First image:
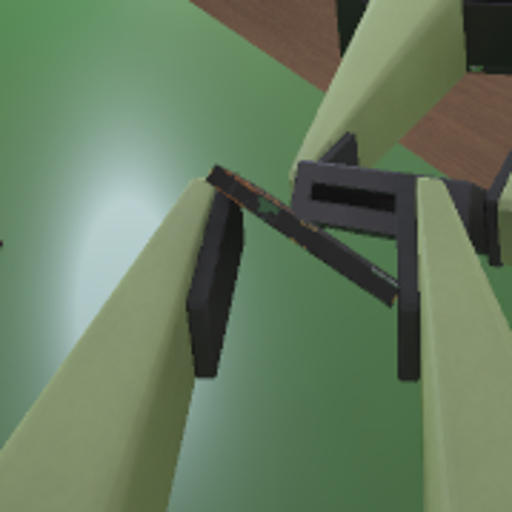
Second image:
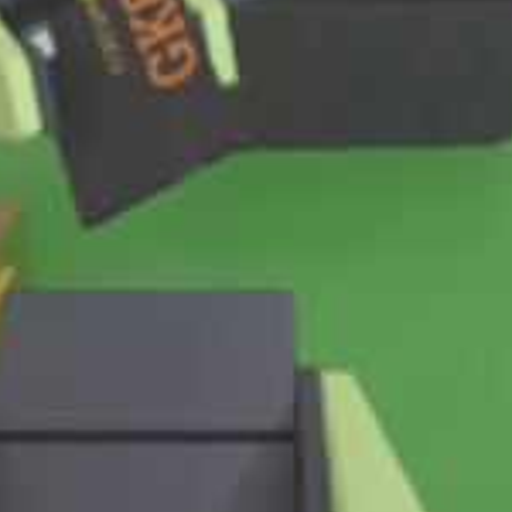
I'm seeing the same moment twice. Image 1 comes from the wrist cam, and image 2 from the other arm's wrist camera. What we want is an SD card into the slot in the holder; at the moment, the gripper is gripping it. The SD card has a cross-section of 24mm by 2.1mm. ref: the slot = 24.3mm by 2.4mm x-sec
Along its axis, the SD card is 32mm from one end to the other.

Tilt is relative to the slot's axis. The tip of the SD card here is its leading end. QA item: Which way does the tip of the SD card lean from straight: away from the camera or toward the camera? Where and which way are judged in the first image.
The tip leans 21° away from the camera.
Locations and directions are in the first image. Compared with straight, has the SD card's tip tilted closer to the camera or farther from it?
Farther from the camera.
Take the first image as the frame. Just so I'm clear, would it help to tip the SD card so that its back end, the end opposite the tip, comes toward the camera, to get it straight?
No
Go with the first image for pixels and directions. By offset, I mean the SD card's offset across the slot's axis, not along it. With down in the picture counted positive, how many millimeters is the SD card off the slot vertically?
6.9 mm
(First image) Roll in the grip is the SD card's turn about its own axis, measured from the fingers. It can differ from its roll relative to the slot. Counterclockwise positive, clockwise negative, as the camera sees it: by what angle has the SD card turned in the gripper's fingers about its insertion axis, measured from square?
-30°
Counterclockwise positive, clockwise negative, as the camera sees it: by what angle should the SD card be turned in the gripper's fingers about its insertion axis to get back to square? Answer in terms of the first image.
30°
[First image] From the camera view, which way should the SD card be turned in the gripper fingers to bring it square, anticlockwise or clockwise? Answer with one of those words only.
anticlockwise
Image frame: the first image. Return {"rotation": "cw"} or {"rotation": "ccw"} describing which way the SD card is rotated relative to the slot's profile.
{"rotation": "cw"}
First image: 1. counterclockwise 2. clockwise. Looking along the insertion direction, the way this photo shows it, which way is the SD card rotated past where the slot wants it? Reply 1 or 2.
2
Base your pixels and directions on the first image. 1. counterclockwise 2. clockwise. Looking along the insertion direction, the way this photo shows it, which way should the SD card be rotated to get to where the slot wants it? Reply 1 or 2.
1
